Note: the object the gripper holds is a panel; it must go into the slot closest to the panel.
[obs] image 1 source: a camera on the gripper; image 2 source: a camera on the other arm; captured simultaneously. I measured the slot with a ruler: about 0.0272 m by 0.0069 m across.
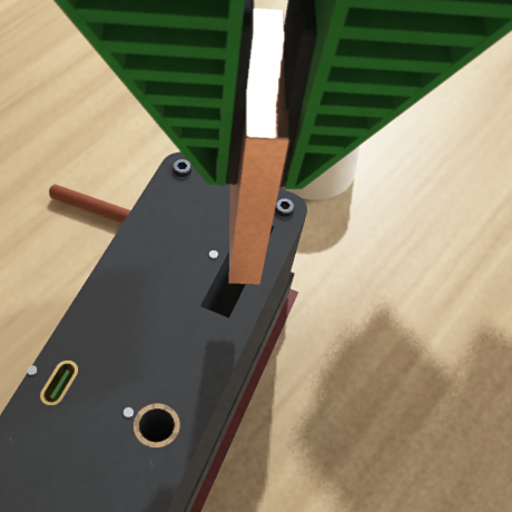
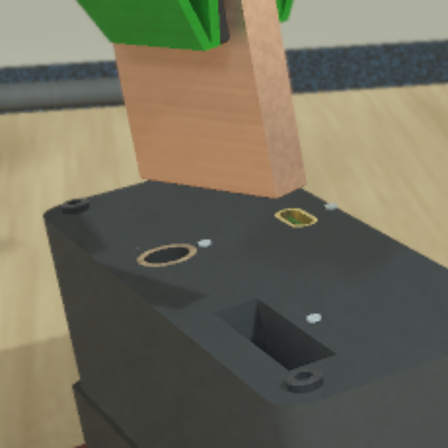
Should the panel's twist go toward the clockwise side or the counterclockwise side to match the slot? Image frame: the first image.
clockwise

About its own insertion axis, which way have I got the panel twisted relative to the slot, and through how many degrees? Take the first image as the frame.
Counterclockwise, through 23 degrees.

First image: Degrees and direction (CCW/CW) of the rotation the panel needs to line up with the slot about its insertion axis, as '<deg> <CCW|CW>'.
23 CW

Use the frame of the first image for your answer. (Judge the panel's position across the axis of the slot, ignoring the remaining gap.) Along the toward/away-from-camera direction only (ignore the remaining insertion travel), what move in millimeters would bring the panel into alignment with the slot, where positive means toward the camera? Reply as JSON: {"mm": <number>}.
{"mm": -5}

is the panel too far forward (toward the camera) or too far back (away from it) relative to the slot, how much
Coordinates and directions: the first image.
too far forward, 5 mm

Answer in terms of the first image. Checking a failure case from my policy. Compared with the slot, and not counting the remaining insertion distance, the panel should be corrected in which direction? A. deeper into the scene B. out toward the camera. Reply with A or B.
A
